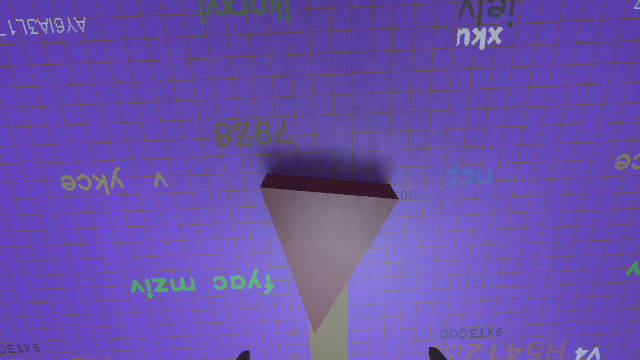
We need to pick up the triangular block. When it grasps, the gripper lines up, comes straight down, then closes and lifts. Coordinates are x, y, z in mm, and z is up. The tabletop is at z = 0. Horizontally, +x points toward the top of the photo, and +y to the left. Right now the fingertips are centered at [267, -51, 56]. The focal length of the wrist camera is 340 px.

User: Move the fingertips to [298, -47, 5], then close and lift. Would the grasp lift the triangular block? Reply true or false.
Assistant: true
